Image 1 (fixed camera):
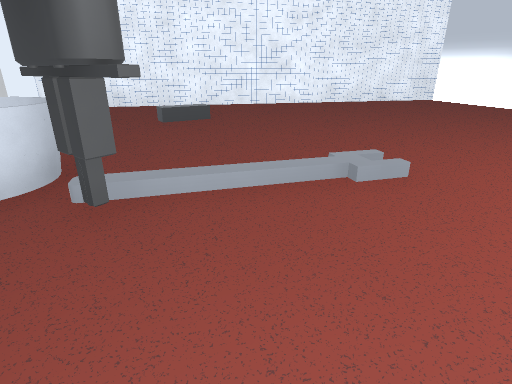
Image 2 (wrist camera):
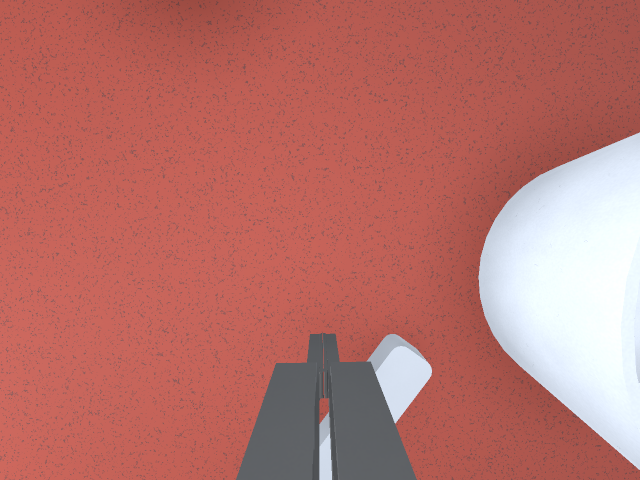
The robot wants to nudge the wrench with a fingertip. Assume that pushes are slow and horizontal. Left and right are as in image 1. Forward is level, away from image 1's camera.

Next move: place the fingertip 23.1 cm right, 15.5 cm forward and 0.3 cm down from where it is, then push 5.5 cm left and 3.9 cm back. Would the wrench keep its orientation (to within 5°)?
Yes.
